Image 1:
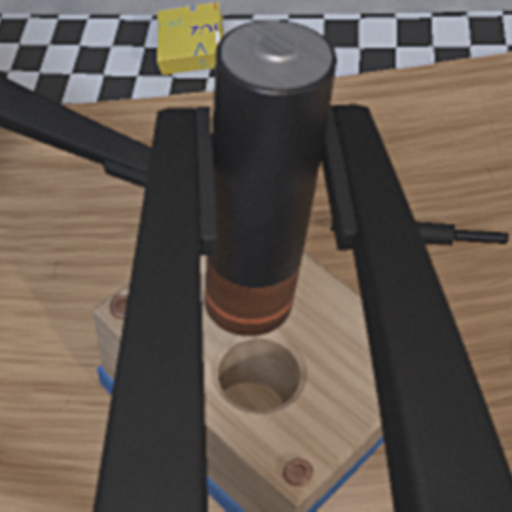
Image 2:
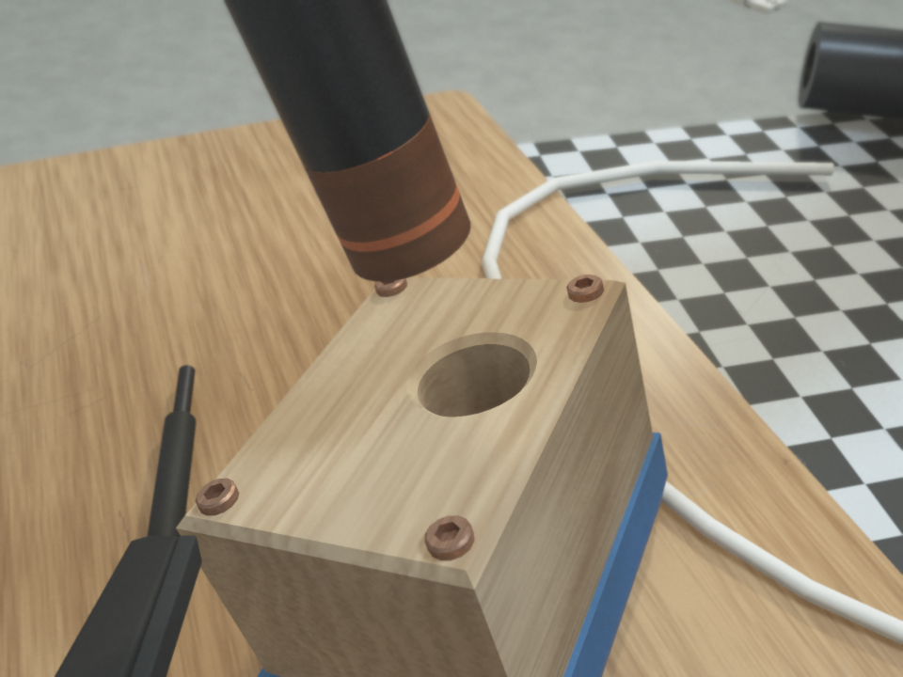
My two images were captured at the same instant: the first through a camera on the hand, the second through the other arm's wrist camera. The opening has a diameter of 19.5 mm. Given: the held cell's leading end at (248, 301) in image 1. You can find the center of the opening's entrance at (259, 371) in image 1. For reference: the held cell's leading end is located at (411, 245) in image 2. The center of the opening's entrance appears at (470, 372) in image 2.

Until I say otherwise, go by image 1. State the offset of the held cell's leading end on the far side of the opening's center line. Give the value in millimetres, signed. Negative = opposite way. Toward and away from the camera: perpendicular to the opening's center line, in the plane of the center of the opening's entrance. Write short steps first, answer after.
Image 1: tip at (248, 301), opening at (259, 371)
Image 2: tip at (411, 245), opening at (470, 372)
Let g be the gap along the axis, d the offset away from image 1's camera, and s the offset to the right in image 1
s ≈ -5.6 mm
In image 1 it looks 14.1 mm out along the axis: 0.41 g + 0.91 d + 0.03 s = 14.1
In image 2 it looks 20.0 mm out along the axis: 0.82 g - 0.01 d + 0.58 s = 20.0
Solving: g = 28.4 mm, d = 2.9 mm
Answer: 2.9

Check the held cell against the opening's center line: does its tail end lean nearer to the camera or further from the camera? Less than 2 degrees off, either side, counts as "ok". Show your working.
If it were straight, the held cell would be seen about 30° from end-on
It's seen about 34° from end-on
Its tail end leans 34 - 30 = 4° further from the camera, so its tip points nearer to the camera
Answer: Further

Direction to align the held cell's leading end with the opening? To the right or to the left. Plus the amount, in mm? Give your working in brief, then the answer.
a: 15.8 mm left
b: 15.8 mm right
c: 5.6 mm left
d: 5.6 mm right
Tip at (248, 301), opening at (259, 371)
Gap along the axis ≈ 28.5 mm
Pushed straight in, it lands at (238, 357)
Its miss has a component of 23.8 px to the left
Scale that way ≈ 4.26 px/mm
Offset = 23.8 / 4.26 = 5.6 mm
Answer: d

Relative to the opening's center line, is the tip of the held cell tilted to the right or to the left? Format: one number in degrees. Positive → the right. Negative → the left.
1

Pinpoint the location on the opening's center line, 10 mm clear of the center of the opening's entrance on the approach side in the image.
(264, 354)

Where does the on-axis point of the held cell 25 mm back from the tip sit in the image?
(257, 225)

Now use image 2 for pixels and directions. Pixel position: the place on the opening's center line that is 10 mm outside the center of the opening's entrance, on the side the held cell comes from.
(455, 323)

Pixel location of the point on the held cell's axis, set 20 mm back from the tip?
(358, 120)

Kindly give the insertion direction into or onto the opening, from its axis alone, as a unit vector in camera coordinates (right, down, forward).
[0.26, 0.80, 0.54]

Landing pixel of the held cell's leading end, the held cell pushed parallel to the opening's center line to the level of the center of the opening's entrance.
(461, 396)
